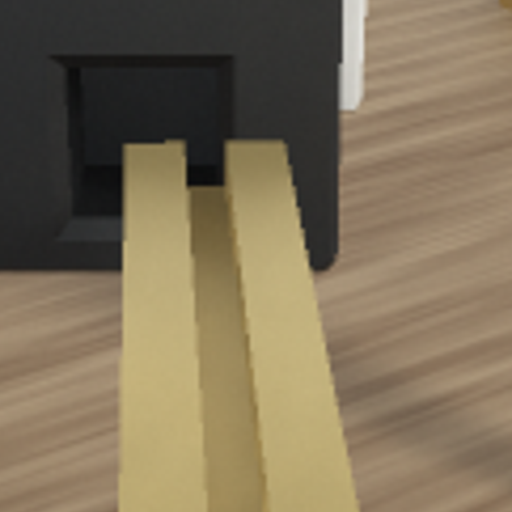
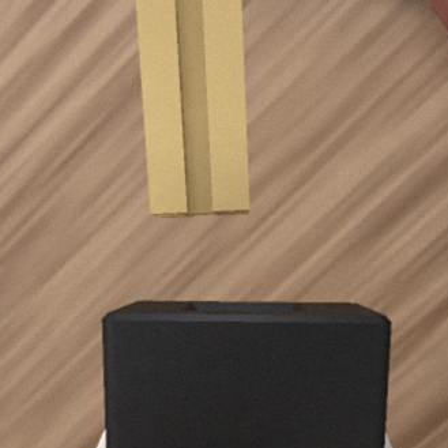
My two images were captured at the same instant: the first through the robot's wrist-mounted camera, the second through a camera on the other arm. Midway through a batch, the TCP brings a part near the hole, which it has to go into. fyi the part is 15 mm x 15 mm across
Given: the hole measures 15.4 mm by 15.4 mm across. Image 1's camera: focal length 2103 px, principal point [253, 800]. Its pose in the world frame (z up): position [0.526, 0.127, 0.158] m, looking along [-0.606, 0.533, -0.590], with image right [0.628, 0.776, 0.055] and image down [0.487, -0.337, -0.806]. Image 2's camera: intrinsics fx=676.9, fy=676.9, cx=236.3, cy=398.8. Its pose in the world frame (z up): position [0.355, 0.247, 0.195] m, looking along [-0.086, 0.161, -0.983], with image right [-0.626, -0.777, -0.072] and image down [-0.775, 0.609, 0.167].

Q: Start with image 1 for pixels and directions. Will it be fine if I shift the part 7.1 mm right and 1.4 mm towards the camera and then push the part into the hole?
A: Not yet. That move goes the wrong way. Swing the part's tail end 2.9° left, pivoting on its leading end. Move the part 7.1 mm left and 1.4 mm towards the camera. Then slide it straight in.
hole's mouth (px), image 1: [142, 149]
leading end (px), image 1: [206, 220]
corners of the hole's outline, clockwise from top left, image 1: [63, 72], [217, 72], [218, 224], [71, 223]
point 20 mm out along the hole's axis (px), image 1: [131, 214]
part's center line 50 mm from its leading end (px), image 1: [223, 426]
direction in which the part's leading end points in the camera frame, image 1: [-0.05, -0.55, 0.84]
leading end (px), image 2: [203, 214]
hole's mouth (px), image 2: [243, 306]
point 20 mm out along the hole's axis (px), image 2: [245, 177]
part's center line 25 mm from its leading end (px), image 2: [194, 46]
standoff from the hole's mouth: 14.6 mm
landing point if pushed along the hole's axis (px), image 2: [203, 304]
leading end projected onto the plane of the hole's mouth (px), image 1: [209, 173]
